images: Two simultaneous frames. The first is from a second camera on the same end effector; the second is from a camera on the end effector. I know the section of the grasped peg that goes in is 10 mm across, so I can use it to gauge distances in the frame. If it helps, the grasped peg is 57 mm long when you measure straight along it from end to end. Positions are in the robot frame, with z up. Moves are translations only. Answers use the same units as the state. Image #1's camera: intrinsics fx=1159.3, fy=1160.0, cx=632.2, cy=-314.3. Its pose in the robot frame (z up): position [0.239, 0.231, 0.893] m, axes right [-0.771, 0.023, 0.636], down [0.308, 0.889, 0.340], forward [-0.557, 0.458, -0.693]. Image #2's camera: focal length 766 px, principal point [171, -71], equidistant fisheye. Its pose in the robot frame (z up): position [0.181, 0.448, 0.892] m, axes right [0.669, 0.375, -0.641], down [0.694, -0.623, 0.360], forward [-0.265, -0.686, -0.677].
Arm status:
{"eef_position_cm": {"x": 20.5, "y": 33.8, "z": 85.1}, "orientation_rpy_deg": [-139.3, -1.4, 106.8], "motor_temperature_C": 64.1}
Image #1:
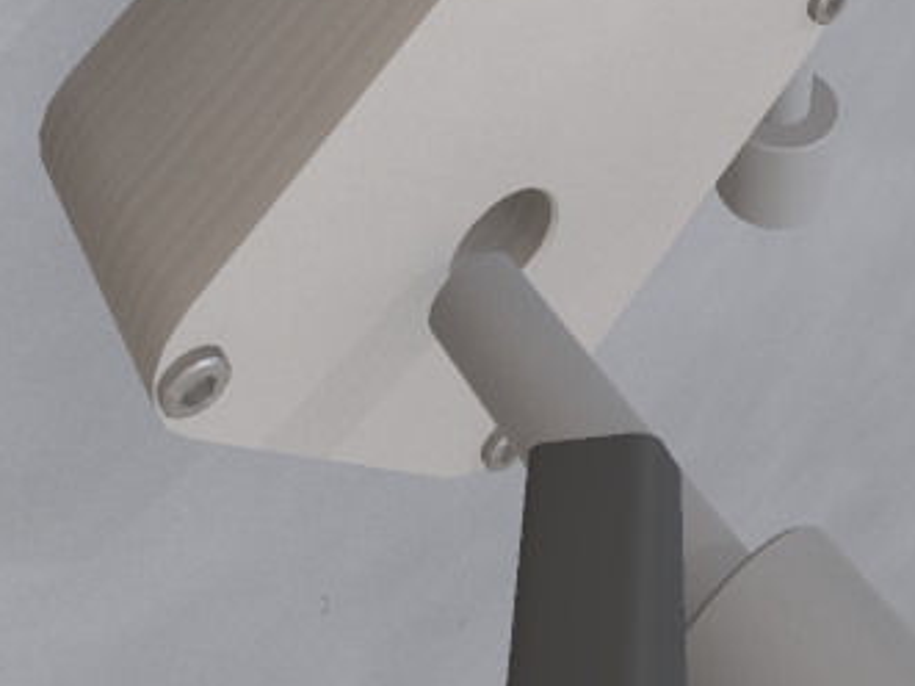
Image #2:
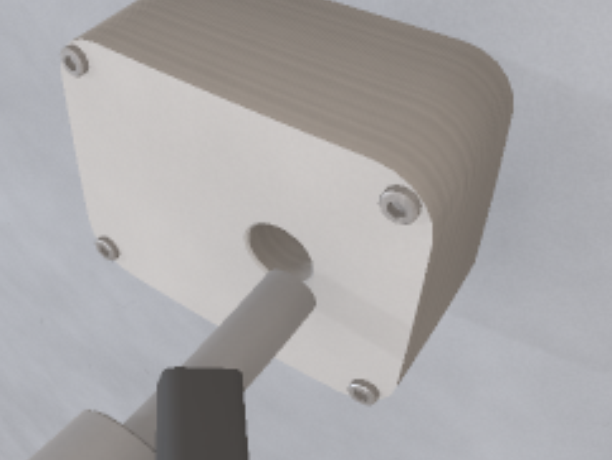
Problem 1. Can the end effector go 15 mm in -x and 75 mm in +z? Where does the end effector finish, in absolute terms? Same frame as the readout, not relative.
{"x": 19.0, "y": 33.8, "z": 92.6}
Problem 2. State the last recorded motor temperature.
64.1 C
